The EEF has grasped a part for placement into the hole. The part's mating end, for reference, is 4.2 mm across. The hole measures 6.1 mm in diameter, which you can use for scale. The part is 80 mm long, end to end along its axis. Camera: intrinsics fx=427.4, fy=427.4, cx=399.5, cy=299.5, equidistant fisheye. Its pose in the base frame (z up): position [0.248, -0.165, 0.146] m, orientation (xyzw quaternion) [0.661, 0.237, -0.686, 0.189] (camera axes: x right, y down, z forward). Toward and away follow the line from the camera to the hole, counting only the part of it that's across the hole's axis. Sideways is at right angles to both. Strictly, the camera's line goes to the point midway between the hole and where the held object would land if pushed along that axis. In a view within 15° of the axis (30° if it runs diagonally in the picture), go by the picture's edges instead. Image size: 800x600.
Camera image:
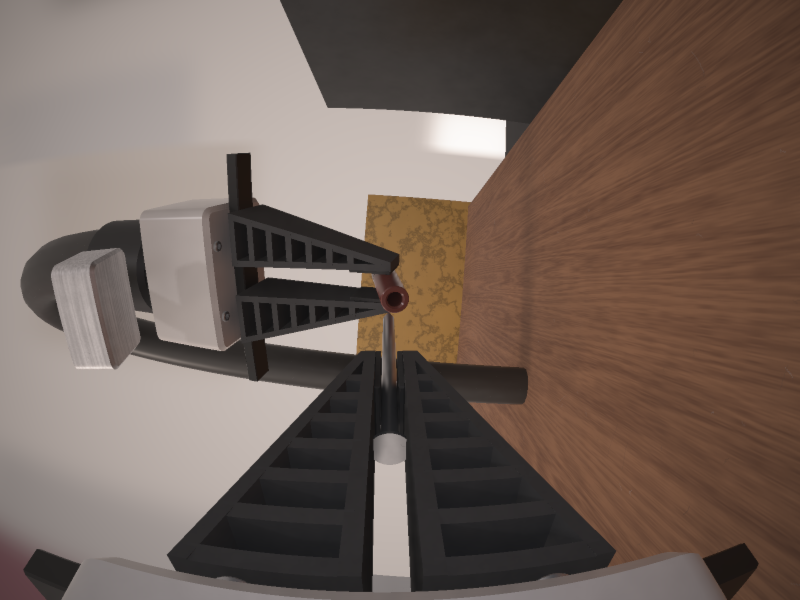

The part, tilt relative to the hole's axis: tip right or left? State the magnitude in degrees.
right, 7.4°

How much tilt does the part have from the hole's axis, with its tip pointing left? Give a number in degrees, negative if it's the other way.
-7.4

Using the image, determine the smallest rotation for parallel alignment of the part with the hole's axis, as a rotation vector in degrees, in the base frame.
[-2, 7, 1]

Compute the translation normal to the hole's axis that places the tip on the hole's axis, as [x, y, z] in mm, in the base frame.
[-1.9, 5.0, -2.2]

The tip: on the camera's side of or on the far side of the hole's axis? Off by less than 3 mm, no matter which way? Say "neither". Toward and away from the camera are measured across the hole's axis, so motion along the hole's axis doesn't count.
far side

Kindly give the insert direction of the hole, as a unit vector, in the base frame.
[-0.94, -0.28, 0.19]

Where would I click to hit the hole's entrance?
[395, 299]

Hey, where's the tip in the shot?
[388, 313]

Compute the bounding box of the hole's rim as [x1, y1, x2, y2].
[387, 292, 402, 307]

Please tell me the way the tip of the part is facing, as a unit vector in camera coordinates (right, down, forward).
[-0.03, -0.35, 0.94]

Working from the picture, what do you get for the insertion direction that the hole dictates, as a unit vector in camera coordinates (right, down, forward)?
[-0.16, -0.33, 0.93]

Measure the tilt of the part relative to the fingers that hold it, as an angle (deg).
0.0°

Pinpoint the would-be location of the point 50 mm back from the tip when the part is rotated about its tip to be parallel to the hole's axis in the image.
[412, 376]

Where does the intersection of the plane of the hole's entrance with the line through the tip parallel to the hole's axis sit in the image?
[388, 312]
